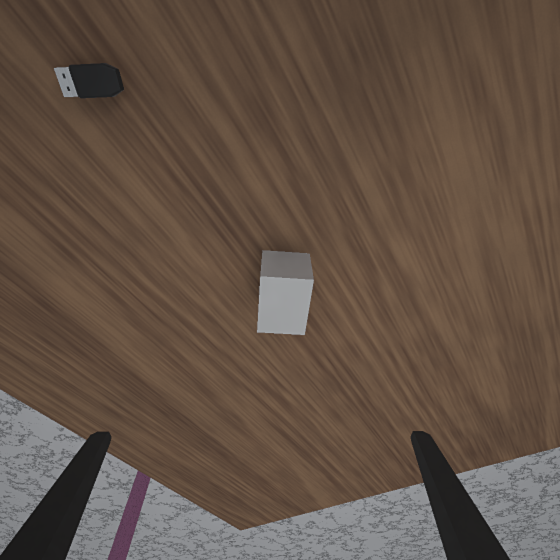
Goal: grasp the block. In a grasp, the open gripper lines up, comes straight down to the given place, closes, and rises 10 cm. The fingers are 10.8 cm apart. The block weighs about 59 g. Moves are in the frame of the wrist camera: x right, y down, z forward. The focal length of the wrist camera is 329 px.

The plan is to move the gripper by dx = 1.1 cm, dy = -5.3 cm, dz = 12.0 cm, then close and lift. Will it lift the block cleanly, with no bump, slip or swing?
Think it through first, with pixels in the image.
Open fingertips: (210, 282) and (360, 283)
Their height above the table: 2.4 cm
Way in: clear.
The fingers overlap it by 1.2 cm from their tips.
Width at the pads: 3.6 cm
Once gripped, the pads press on it about 5° from head-on.
Weight: about 59 g
Center of mass: (283, 292), 1.3 cm horizontally from the middle of where it's gripped
The pads can hold that.
Answer: Yes
